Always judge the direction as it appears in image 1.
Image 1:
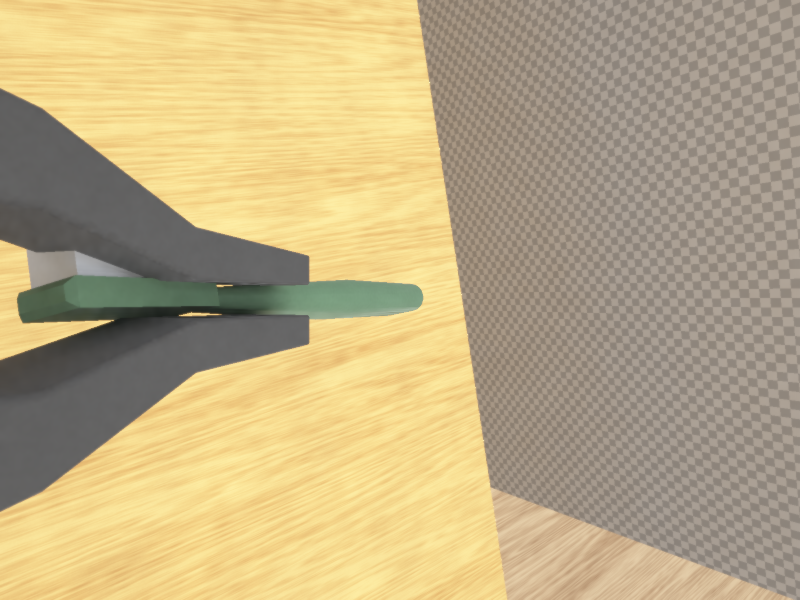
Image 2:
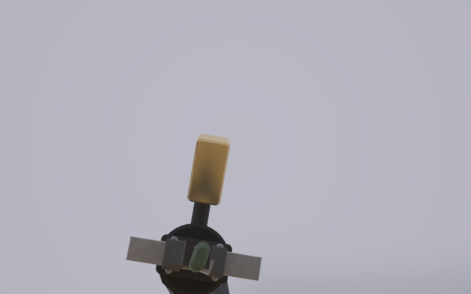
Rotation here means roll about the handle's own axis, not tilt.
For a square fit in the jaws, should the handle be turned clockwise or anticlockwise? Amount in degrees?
11.0 deg clockwise
